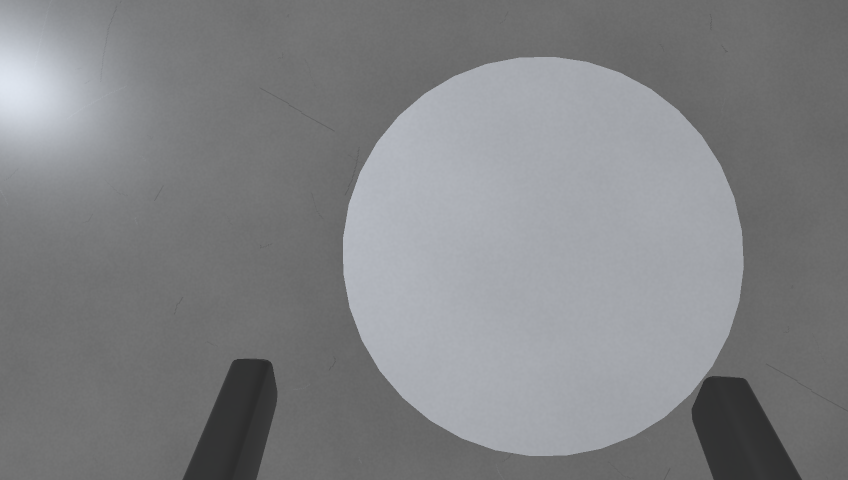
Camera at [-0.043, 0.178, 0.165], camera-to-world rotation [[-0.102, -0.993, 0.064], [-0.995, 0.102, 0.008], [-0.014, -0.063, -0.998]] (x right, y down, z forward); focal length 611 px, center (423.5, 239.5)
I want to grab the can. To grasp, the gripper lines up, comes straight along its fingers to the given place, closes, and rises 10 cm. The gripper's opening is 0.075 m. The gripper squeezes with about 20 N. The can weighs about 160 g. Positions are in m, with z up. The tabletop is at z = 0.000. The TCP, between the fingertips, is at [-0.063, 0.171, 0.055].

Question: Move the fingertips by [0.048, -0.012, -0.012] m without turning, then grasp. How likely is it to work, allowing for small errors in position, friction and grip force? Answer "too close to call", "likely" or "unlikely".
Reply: unlikely

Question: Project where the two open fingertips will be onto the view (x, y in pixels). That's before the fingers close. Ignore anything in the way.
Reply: [328, 126] and [700, 137]

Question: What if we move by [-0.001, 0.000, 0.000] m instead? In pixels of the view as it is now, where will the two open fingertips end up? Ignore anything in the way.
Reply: [275, 387] and [698, 403]

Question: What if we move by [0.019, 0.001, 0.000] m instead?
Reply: [262, 275] and [680, 290]

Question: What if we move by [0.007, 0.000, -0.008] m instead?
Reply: [282, 334] and [673, 349]
